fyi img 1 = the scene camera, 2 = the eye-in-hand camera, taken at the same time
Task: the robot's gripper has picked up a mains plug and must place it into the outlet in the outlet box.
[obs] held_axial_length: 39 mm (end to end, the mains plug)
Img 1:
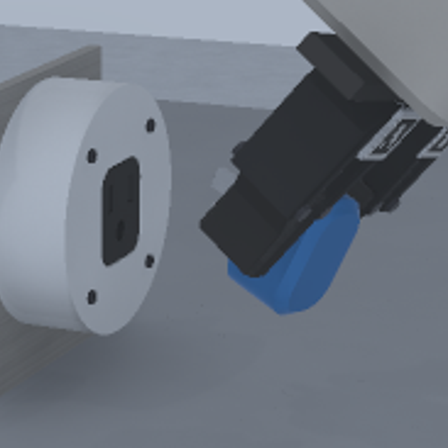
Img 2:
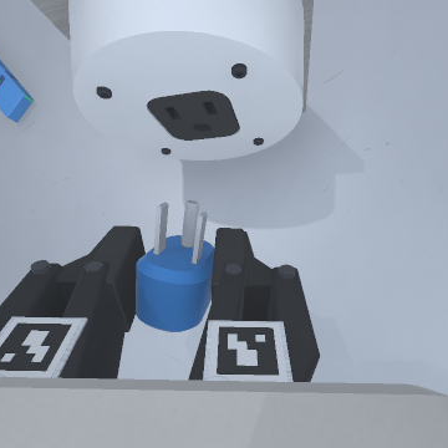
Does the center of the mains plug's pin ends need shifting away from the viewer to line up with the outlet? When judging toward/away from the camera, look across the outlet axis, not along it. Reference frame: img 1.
Yes

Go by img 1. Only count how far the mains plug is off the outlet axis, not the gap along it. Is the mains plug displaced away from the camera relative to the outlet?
No

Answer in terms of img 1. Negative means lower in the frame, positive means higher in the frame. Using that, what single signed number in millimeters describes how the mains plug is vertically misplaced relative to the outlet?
+9.5 mm

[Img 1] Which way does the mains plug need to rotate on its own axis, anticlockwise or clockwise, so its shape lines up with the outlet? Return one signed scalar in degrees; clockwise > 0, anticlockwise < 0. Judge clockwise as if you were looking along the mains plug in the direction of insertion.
-5

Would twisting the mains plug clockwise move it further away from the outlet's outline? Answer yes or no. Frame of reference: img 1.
Yes

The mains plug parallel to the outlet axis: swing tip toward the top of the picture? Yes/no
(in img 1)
No

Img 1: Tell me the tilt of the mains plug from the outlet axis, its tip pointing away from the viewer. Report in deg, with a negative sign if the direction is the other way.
10
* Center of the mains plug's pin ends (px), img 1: (221, 189)
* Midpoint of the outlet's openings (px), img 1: (121, 211)
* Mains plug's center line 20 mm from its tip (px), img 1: (273, 226)
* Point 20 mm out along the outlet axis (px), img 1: (185, 218)
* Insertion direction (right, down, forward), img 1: [-0.86, -0.15, 0.48]
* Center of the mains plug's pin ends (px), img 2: (187, 205)
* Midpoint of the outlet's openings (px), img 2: (196, 120)
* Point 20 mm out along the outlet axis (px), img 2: (197, 180)
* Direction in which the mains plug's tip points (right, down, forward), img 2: [0.19, -0.85, -0.50]
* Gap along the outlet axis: 30.9 mm
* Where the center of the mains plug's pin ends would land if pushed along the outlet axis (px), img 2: (185, 103)
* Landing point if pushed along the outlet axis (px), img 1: (121, 178)
